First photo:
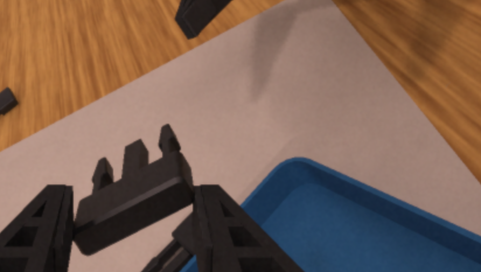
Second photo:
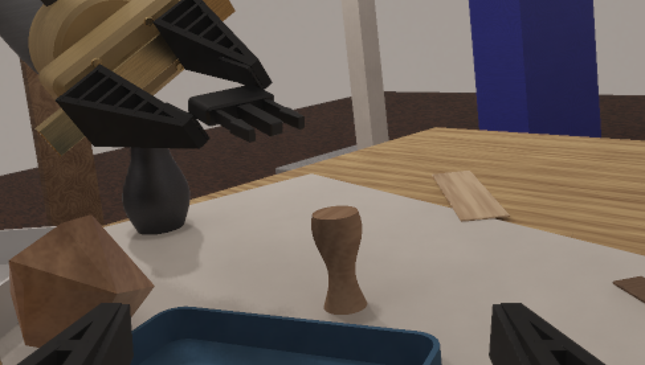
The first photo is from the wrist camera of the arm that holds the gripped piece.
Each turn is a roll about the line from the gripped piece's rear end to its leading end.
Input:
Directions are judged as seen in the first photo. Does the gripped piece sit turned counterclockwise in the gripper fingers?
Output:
yes
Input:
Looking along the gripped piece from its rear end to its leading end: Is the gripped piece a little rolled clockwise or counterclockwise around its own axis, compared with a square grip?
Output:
counterclockwise
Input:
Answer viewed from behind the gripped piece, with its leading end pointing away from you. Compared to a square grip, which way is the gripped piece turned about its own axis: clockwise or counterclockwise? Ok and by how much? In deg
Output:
29.9° counterclockwise
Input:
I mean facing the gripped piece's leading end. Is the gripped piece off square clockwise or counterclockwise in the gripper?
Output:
clockwise
